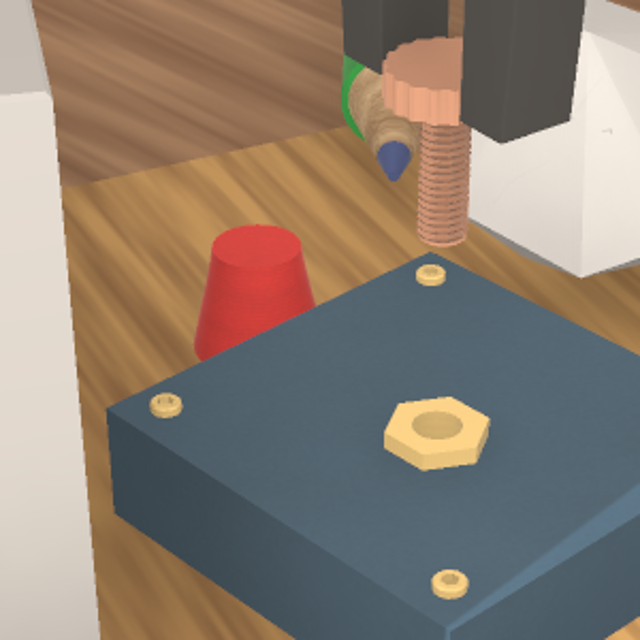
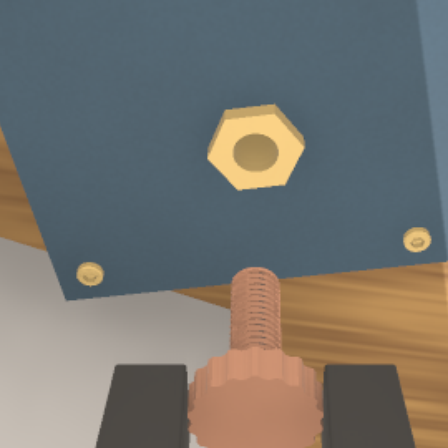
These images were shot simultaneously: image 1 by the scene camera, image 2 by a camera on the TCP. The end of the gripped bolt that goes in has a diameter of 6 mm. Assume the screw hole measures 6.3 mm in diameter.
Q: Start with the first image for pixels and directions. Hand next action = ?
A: It's lined up and straight, so guide it straight in.
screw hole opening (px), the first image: x=437, y=425
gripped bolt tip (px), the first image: x=442, y=235
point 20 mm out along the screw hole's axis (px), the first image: x=441, y=285
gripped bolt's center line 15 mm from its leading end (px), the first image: x=446, y=117
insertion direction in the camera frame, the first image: [0.02, 0.81, 0.59]
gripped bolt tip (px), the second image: x=255, y=284
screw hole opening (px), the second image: x=255, y=153
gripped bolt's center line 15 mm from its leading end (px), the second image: x=255, y=376
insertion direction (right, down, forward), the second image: [0.00, -0.73, 0.69]
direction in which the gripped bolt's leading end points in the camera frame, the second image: [0.00, -0.73, 0.69]
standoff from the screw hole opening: 26.7 mm
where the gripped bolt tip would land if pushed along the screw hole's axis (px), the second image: x=255, y=153
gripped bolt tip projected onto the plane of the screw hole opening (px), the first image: x=436, y=425
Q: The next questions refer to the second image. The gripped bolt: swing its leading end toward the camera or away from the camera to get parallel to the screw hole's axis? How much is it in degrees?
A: 0°
